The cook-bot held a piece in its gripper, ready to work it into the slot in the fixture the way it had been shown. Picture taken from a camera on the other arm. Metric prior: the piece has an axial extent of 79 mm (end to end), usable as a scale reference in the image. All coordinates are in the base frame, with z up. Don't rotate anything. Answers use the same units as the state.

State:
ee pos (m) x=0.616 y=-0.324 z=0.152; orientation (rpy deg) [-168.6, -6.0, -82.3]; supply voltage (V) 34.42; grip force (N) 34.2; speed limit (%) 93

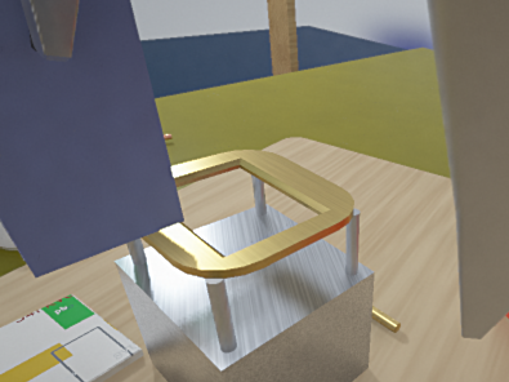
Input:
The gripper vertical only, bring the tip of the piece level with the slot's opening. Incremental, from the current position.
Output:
x=0.000 y=0.000 z=-0.007
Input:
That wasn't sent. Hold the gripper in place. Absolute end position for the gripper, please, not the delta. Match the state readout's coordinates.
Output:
x=0.616 y=-0.324 z=0.152
